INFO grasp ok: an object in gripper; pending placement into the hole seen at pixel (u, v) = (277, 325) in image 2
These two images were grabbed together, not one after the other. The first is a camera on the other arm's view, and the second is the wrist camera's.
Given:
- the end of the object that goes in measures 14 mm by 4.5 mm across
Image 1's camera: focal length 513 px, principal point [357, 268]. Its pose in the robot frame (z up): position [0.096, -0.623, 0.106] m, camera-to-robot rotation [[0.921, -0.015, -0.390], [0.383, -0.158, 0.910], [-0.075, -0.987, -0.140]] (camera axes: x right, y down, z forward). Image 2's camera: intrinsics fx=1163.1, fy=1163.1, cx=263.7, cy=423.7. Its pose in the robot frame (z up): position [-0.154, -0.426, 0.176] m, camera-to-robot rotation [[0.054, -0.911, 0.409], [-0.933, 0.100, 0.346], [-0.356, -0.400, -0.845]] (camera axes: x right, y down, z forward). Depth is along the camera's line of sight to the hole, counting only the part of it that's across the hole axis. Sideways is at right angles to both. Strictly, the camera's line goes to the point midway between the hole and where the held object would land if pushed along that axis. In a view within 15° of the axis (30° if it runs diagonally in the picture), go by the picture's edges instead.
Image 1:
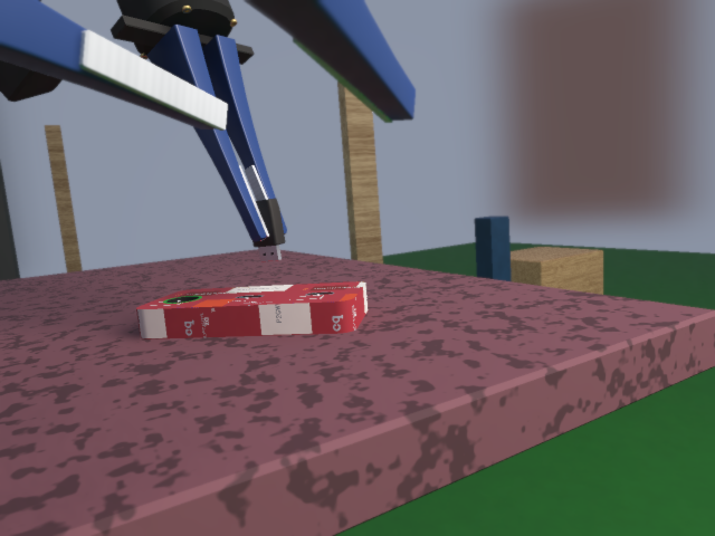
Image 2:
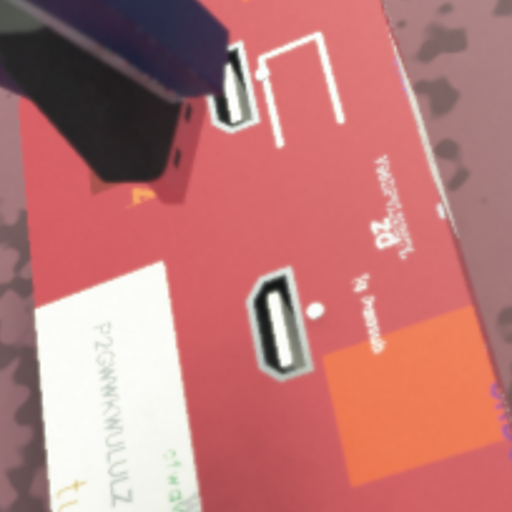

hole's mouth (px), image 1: [250, 296]
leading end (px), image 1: [272, 260]
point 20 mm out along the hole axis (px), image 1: [246, 262]
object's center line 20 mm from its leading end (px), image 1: [266, 226]
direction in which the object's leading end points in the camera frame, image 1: [0.15, 0.98, 0.13]
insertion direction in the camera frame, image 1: [0.08, 0.99, 0.14]
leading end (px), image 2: [180, 155]
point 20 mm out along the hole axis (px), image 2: [217, 244]
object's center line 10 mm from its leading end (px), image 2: [145, 107]
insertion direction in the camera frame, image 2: [0.36, 0.40, 0.84]
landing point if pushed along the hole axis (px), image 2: [241, 243]
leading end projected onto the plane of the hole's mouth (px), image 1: [275, 294]

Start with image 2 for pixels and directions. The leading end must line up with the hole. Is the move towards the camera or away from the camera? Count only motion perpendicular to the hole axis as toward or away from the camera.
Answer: towards

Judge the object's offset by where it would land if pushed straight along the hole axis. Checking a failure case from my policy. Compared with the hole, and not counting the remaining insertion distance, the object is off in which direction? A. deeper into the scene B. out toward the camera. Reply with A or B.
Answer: A

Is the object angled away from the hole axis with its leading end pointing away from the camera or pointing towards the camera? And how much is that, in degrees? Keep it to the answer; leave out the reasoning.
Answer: 4 deg away

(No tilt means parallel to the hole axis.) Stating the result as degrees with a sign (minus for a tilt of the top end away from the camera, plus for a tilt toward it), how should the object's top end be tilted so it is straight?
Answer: -4°

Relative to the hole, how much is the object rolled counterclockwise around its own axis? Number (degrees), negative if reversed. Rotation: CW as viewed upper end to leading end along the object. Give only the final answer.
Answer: -23

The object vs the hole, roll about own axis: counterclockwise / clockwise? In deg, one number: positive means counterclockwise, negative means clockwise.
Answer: -23

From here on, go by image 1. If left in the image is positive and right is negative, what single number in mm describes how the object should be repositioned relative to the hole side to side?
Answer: +15 mm
